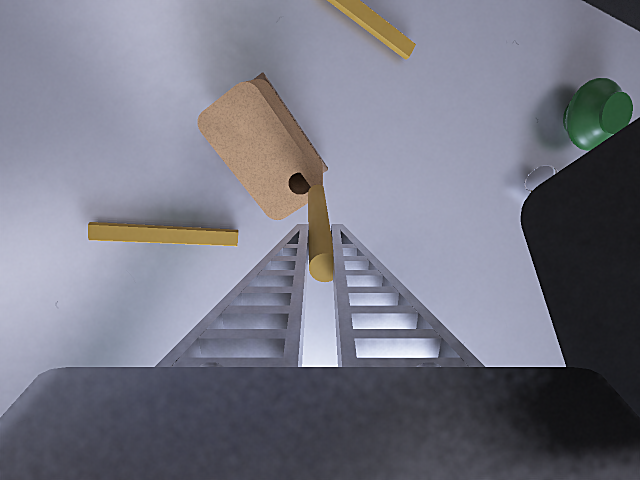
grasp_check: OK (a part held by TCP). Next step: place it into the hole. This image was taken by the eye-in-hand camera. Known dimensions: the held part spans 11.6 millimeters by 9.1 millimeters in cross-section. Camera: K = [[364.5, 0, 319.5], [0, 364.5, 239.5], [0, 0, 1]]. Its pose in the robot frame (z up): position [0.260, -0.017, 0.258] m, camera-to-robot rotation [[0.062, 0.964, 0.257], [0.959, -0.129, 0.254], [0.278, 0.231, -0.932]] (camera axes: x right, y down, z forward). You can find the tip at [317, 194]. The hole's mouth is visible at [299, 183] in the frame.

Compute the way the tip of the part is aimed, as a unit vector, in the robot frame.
[-0.16, 0.25, -0.96]
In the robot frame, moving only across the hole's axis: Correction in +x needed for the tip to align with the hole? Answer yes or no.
No
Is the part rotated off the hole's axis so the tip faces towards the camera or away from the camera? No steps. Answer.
Away
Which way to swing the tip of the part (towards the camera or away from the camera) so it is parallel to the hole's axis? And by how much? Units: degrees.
2.0 degrees towards
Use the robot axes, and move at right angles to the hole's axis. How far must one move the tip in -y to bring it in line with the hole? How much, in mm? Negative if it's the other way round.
+10
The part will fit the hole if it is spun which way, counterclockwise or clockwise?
counterclockwise
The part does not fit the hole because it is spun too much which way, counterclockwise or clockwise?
clockwise
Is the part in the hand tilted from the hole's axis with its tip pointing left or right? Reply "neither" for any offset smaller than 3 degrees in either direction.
neither
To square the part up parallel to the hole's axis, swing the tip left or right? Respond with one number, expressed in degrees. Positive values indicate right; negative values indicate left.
+2.2
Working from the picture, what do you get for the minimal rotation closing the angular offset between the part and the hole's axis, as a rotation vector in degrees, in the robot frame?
[3, 2, 0]
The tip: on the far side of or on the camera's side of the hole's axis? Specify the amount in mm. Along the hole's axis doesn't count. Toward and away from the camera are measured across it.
5 mm to the far side
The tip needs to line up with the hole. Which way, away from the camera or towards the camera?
Towards
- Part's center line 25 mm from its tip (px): [319, 208]
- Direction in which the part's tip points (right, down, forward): [-0.03, -0.40, 0.91]
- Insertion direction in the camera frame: [0.01, -0.43, 0.90]
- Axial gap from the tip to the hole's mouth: 0 mm
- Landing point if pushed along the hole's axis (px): [317, 194]
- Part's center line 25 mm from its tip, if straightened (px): [317, 209]
